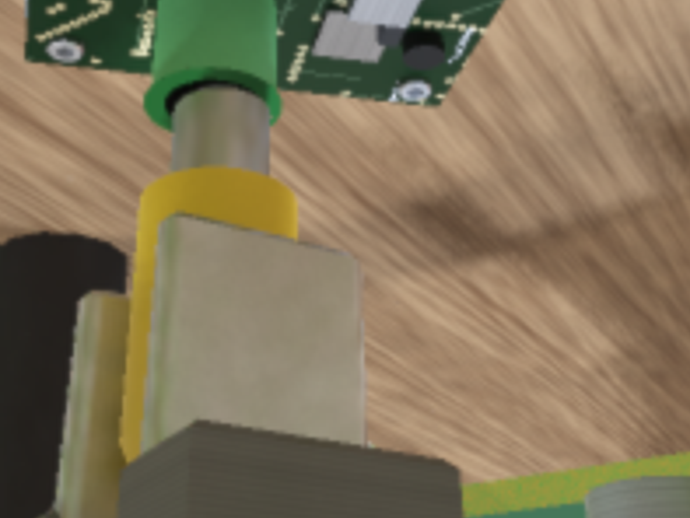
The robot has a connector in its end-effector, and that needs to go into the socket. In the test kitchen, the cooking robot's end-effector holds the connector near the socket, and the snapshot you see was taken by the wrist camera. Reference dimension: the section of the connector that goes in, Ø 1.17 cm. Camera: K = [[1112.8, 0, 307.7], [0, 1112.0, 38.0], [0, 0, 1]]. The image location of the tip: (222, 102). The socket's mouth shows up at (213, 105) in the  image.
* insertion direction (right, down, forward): [-0.02, -0.82, 0.58]
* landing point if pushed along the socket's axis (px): (222, 101)
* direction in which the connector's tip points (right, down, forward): [-0.01, -0.81, 0.58]
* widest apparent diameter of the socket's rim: 98 px
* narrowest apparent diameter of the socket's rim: 52 px
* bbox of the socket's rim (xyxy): [163, 79, 262, 130]
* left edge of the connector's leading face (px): (189, 101)
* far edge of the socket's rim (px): (212, 130)
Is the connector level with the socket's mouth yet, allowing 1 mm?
yes
